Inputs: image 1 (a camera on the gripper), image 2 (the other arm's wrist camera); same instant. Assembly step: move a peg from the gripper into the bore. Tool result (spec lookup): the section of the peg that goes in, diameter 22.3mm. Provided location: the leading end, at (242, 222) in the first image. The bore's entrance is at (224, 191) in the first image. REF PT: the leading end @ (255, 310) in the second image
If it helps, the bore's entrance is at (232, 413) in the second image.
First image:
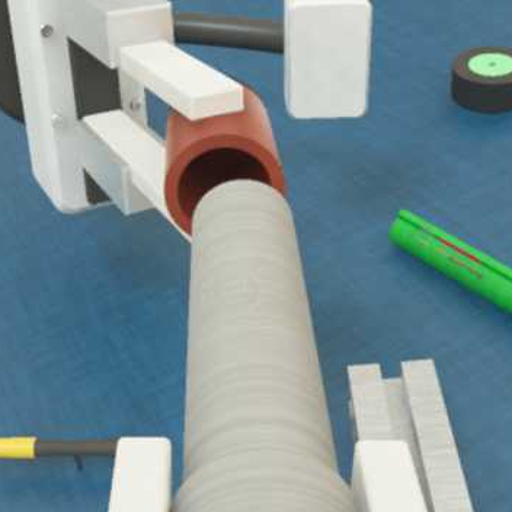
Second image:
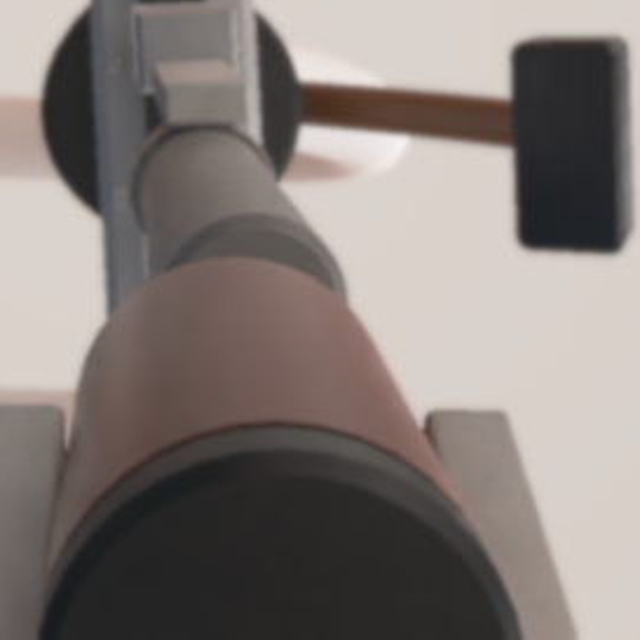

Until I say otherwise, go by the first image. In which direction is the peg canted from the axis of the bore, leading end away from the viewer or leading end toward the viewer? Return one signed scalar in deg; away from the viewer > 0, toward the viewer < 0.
-2

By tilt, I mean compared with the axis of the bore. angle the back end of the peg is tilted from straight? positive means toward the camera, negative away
-2°

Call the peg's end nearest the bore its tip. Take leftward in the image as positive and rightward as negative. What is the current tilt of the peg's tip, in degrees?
-2°

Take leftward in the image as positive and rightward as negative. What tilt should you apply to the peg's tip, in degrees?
2°

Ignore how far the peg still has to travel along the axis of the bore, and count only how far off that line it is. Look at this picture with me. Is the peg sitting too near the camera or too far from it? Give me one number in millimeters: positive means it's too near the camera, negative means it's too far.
+4 mm

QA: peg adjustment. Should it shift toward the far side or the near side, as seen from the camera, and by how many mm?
Far side, 4 mm
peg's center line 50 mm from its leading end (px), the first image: (252, 361)
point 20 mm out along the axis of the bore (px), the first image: (228, 227)
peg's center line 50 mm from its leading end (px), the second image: (220, 229)
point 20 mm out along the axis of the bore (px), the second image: (222, 350)
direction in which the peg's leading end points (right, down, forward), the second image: [0.03, 0.02, -1.00]
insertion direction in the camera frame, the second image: [0.00, 0.05, -1.00]
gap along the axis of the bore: 26 mm
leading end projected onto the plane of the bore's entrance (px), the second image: (275, 383)
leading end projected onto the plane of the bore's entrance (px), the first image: (235, 176)
